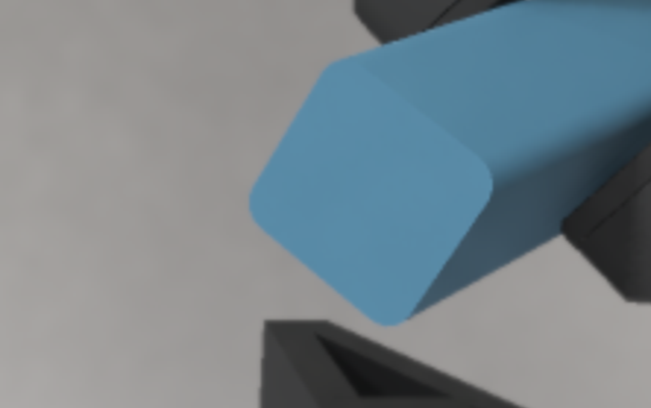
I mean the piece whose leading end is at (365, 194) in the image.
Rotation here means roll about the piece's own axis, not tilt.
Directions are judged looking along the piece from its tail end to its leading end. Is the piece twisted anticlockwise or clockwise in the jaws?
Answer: Clockwise
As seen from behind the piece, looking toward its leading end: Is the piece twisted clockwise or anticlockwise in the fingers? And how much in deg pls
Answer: Clockwise, 9°
